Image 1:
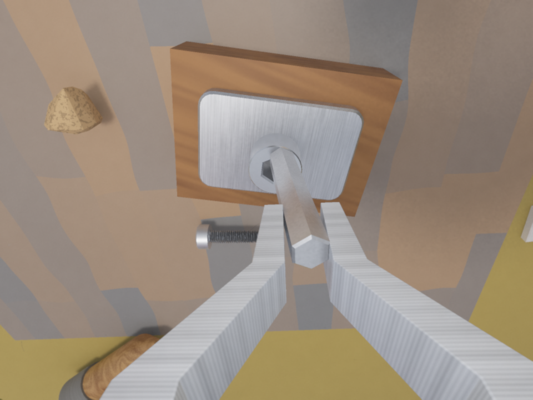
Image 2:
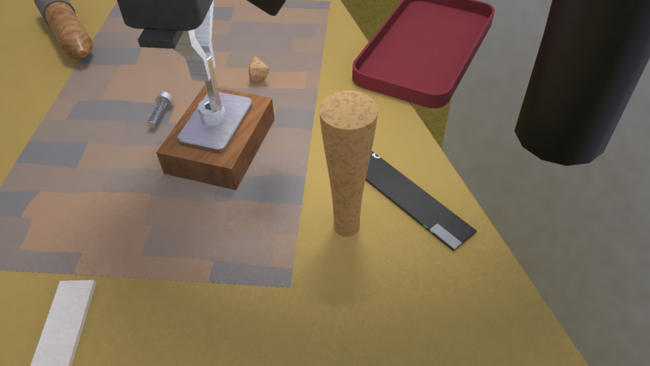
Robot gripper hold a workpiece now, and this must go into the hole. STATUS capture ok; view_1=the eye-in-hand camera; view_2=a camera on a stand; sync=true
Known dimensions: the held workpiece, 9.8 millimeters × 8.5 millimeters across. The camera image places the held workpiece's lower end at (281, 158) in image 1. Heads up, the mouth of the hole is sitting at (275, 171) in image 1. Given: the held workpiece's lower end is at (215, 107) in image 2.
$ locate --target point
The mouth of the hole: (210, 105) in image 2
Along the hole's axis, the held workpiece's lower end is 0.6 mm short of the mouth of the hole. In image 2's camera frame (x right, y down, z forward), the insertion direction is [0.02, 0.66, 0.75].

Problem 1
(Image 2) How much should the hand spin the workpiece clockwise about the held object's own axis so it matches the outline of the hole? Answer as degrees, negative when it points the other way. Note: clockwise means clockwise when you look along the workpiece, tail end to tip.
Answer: 11
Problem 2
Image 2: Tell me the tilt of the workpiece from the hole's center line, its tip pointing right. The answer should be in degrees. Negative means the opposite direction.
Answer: 0
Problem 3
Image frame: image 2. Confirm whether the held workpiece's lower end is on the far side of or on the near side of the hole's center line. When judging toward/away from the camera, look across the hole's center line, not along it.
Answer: Near side
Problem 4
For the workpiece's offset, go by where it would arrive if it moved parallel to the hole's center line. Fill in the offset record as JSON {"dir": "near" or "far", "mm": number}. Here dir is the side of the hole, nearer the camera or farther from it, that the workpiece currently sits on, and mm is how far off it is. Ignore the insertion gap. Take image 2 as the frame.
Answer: {"dir": "near", "mm": 4}
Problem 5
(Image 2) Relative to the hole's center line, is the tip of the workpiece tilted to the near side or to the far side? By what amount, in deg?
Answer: 7° to the far side
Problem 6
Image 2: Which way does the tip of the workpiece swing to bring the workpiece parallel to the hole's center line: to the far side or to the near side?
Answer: Near side
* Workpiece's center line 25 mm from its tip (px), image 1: (291, 190)
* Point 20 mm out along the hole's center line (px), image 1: (275, 199)
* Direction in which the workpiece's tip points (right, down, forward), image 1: [-0.08, -0.50, 0.86]
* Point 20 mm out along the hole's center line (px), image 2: (205, 85)
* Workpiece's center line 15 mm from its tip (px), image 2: (213, 94)
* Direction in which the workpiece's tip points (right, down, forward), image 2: [-0.01, 0.58, 0.82]
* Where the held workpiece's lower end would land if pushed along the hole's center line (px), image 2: (216, 107)
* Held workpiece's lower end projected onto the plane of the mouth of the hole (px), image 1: (281, 158)
